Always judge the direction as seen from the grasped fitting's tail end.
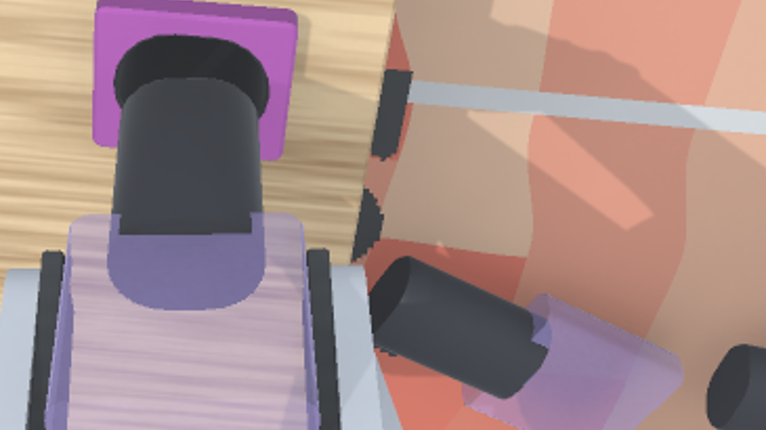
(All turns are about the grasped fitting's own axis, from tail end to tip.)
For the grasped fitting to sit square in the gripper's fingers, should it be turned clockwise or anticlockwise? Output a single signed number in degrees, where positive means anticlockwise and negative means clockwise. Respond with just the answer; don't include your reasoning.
0.0
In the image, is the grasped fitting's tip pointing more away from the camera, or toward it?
away
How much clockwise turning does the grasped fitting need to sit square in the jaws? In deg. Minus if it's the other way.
0.0
